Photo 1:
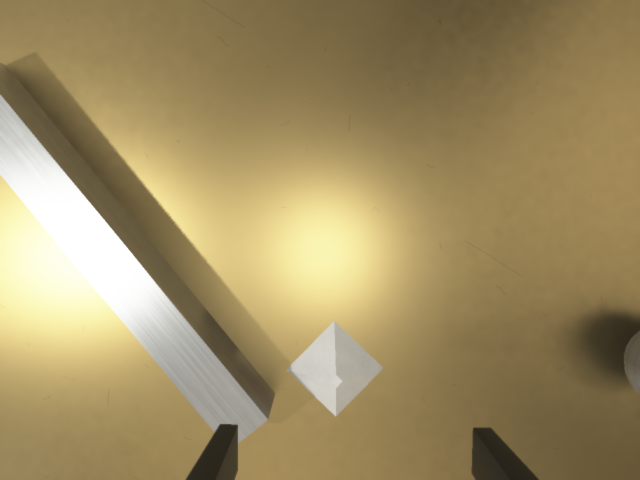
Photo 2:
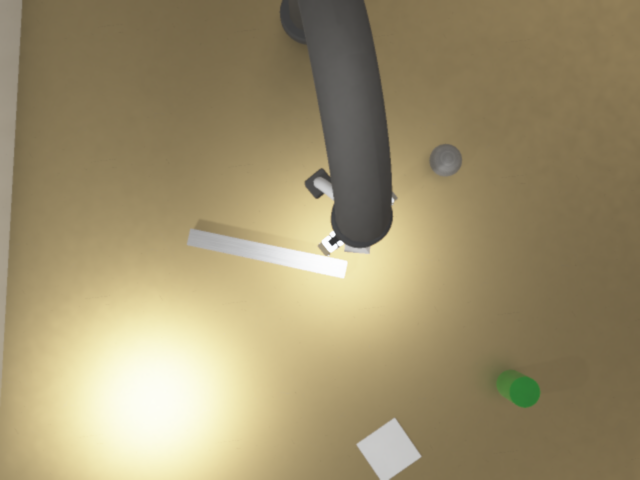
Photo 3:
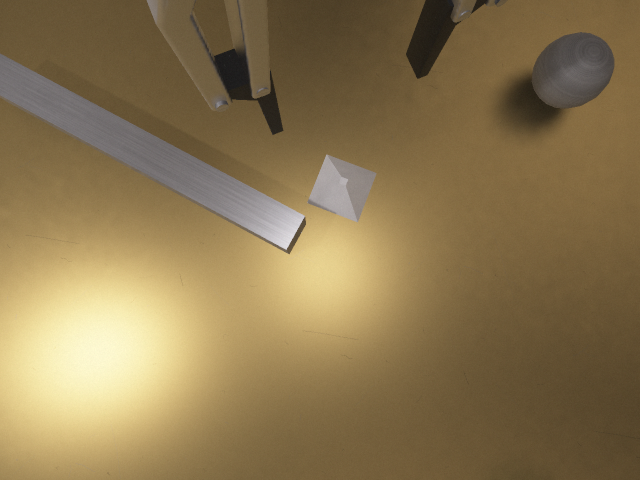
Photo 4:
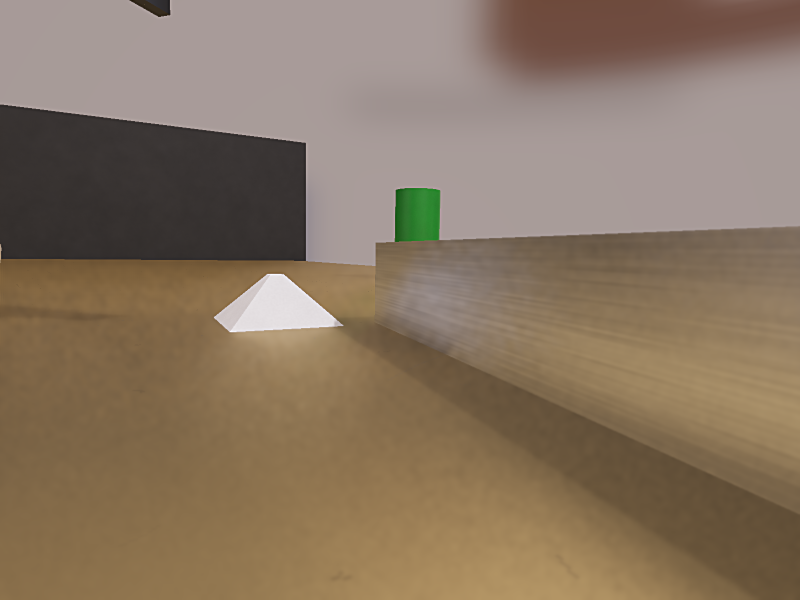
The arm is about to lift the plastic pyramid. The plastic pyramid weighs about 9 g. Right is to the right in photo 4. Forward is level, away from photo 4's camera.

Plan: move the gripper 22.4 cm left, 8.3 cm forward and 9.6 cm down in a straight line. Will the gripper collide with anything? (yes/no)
yes
